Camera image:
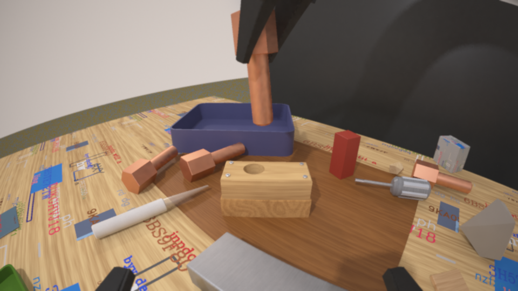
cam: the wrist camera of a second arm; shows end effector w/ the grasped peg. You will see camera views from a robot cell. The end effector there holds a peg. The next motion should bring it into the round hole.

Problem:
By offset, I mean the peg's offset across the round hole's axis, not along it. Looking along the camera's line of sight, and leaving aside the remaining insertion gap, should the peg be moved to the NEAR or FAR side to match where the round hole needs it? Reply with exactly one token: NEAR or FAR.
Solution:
FAR
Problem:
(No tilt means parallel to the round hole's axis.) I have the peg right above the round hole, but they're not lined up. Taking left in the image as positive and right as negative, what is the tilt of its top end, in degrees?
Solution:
5.8°
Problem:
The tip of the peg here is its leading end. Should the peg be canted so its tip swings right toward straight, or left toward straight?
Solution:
Left
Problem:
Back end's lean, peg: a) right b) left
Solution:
b
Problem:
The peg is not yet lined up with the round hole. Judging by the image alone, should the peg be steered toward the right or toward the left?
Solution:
Toward the left
